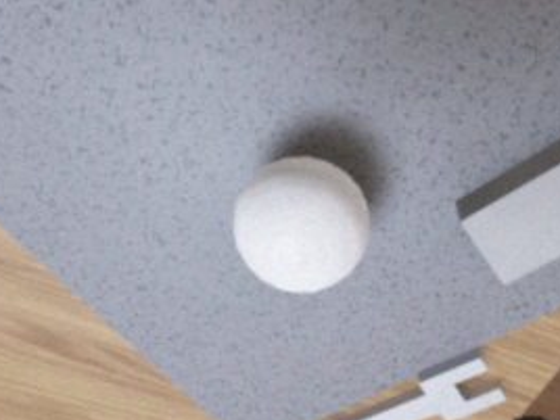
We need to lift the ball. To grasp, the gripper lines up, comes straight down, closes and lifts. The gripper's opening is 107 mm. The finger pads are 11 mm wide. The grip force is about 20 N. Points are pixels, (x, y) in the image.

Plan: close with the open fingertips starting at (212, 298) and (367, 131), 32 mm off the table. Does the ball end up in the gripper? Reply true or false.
true
